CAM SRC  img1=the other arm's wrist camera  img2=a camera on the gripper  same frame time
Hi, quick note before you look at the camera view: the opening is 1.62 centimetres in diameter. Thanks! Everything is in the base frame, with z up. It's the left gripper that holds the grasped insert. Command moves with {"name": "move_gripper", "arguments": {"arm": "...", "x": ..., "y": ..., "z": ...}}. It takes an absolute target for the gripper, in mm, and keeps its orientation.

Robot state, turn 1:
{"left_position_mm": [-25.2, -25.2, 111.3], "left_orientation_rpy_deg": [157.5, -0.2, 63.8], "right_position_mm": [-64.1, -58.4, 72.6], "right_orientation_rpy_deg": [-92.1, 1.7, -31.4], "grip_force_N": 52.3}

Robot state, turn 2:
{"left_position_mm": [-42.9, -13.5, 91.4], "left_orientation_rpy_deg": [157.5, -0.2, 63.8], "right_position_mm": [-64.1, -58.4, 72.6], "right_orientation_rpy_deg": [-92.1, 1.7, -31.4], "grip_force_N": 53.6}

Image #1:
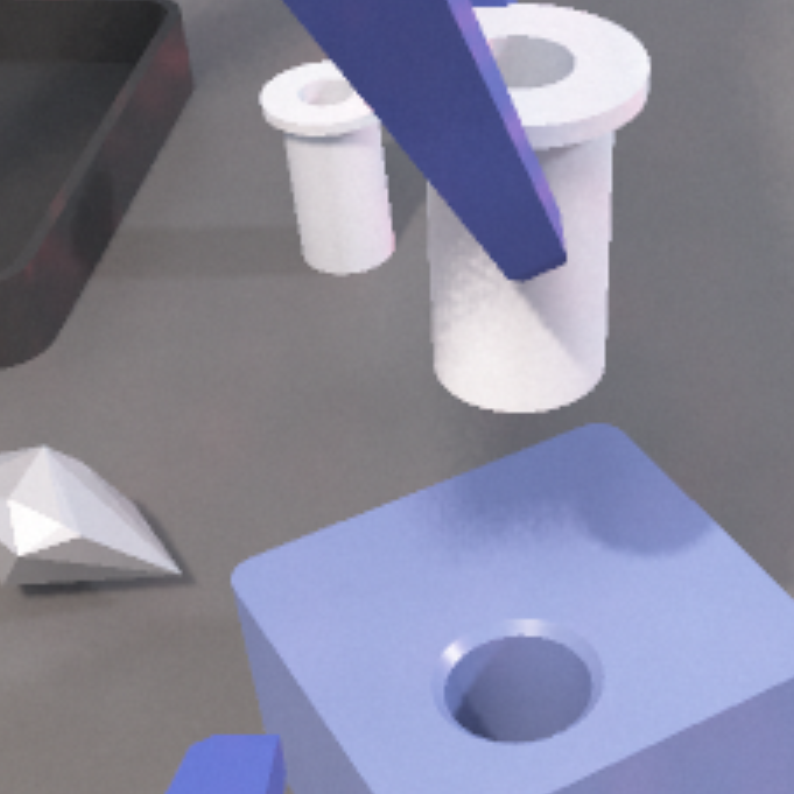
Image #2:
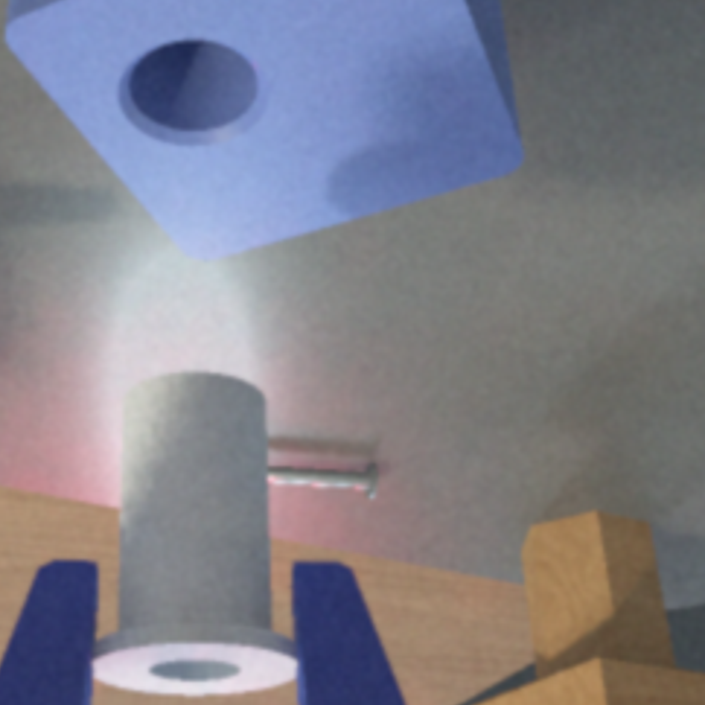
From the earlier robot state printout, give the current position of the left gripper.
[-42.9, -13.5, 91.4]
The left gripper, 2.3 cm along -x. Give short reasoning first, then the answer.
Now at [-42.9, -13.5, 91.4]
Move by [-23.0, 0.0, 0.0]
x: -42.9 - 23.0 = -65.9
y: -13.5 + 0.0 = -13.5
z: 91.4 + 0.0 = 91.4
Answer: {"name": "move_gripper", "arguments": {"arm": "left", "x": -65.9, "y": -13.5, "z": 91.4}}
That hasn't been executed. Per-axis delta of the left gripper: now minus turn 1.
[-17.7, 11.7, -19.9]
